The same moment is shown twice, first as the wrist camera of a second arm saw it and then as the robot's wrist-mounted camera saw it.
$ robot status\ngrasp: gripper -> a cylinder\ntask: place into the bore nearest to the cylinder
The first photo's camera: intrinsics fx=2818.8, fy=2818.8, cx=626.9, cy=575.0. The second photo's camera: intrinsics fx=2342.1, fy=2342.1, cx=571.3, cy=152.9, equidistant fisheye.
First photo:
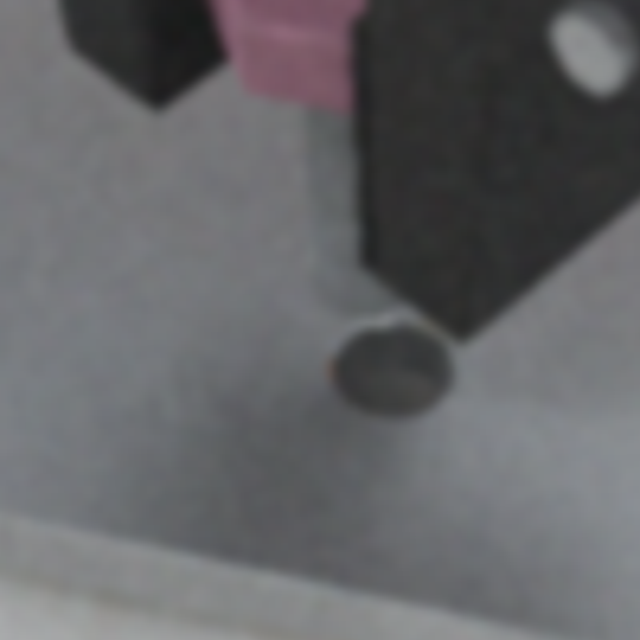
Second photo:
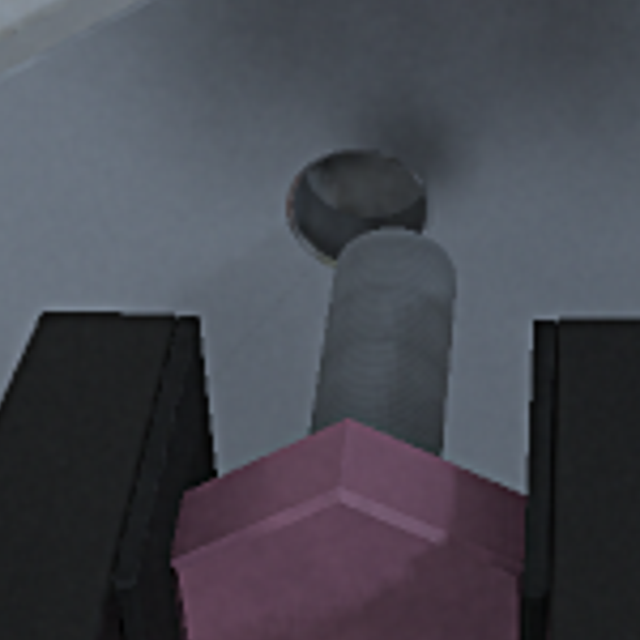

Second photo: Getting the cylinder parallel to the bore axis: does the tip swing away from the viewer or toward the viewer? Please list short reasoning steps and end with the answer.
If it were straight, the cylinder would be seen about 35° from end-on
It's seen about 37° from end-on
Its back end leans 37 - 35 = 2° away from the viewer, so its tip points toward the viewer
Answer: Away
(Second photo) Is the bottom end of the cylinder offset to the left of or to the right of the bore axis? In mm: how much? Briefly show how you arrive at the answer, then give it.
Tip at (395, 278), bore at (359, 212)
Gap along the axis ≈ 7.5 mm
Pushed straight in, it lands at (403, 215)
Its miss has a component of 44.3 px to the right
Scale that way ≈ 15.0 px/mm
Offset = 44.3 / 15.0 = 3.0 mm
Answer: 3.0 mm right
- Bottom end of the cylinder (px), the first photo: (363, 279)
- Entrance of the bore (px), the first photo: (393, 366)
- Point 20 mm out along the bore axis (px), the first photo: (387, 188)
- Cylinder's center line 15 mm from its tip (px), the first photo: (363, 135)
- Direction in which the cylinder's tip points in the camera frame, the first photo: [-0.08, 0.57, 0.82]
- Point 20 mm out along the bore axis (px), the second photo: (330, 393)
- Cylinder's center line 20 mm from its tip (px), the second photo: (370, 485)
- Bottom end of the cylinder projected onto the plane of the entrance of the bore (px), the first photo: (366, 342)
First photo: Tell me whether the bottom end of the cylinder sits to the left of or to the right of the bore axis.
Left
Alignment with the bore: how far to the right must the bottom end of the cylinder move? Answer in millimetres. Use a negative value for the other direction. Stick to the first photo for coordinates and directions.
1.9
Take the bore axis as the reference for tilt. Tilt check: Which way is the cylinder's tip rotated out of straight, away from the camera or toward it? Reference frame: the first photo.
The tip is rotated 2° toward the camera.
